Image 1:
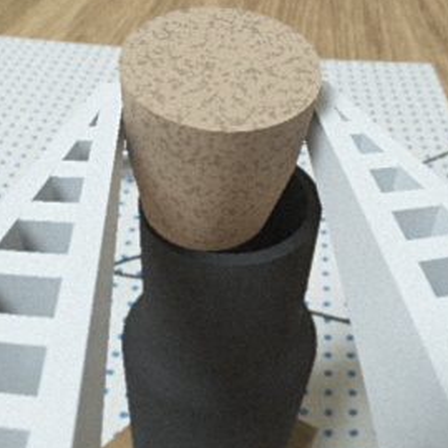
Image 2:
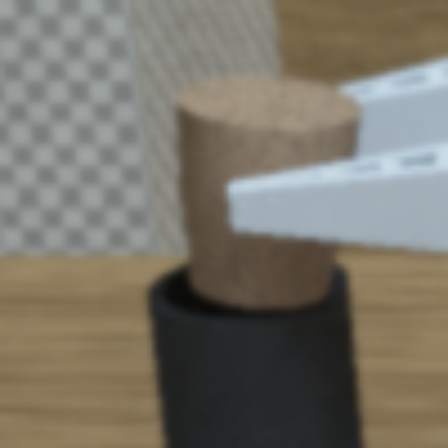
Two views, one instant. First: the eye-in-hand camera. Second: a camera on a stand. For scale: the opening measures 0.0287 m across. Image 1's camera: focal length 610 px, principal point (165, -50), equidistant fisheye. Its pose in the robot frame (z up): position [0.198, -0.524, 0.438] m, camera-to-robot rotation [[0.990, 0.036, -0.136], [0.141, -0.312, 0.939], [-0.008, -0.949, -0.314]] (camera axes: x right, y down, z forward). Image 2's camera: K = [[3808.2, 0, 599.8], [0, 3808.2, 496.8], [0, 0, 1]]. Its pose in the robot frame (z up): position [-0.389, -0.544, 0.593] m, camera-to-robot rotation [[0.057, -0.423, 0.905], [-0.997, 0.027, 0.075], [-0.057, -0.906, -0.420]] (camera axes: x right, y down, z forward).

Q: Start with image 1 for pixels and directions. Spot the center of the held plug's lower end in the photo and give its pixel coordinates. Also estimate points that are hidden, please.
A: (206, 200)
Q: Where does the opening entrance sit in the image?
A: (230, 198)
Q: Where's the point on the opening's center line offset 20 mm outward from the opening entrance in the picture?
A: (236, 108)
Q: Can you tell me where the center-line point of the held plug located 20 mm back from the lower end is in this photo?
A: (215, 118)
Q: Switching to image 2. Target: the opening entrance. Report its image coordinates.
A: (247, 285)
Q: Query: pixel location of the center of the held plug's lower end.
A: (260, 284)
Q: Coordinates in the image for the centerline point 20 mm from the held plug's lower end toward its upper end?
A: (266, 169)
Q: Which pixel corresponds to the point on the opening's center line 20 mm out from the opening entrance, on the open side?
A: (236, 172)
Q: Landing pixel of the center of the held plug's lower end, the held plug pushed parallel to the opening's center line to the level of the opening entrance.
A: (261, 295)
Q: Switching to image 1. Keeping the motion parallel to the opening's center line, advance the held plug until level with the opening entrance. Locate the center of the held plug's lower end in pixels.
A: (205, 207)
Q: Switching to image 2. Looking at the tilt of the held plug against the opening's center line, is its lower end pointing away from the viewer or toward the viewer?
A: Toward
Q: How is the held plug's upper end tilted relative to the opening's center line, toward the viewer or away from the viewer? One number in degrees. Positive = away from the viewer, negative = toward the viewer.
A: 2.0
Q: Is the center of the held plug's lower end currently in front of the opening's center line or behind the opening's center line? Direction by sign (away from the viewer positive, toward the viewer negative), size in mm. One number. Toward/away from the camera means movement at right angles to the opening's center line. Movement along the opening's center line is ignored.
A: -4.8
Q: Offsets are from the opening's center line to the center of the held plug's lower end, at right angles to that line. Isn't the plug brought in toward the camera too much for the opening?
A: Yes
